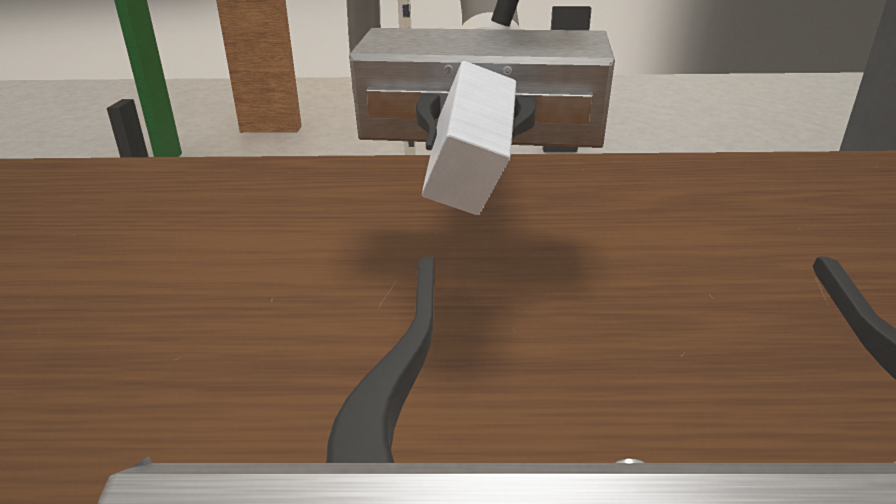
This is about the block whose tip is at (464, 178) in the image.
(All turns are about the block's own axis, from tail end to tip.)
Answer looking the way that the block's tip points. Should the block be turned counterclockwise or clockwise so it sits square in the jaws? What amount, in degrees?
clockwise, 22°
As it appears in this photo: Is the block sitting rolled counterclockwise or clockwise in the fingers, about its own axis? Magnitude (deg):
clockwise, 22°
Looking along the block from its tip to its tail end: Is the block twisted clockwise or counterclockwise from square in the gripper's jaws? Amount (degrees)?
clockwise, 22°
